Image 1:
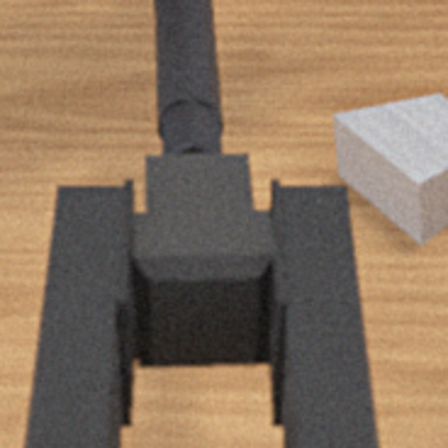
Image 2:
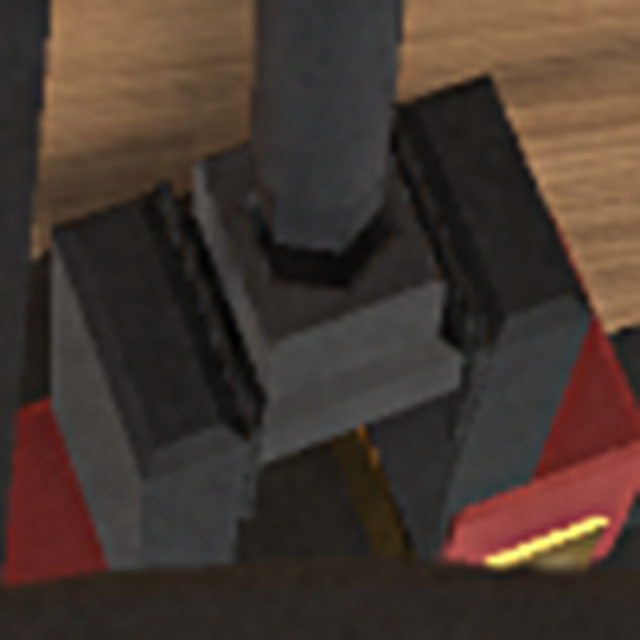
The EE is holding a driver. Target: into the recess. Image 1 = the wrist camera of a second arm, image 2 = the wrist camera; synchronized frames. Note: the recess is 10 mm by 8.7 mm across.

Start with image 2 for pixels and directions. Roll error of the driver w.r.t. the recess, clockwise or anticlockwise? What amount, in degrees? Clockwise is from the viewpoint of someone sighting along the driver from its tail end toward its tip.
0.0 degrees
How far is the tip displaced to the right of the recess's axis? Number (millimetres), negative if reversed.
-0.3
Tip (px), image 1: (192, 170)
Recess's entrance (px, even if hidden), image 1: (196, 198)
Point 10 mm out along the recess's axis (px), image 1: (194, 152)
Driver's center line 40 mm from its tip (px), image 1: (184, 15)
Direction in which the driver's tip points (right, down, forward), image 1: [0.05, 0.66, -0.75]
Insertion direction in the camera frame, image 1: [0.05, 0.66, -0.75]
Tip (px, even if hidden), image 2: (317, 193)
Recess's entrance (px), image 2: (319, 220)
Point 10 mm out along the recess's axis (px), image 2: (322, 171)
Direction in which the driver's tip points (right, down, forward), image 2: [-0.04, 0.51, 0.86]
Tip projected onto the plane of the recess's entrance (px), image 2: (315, 222)
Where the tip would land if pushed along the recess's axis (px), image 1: (194, 198)
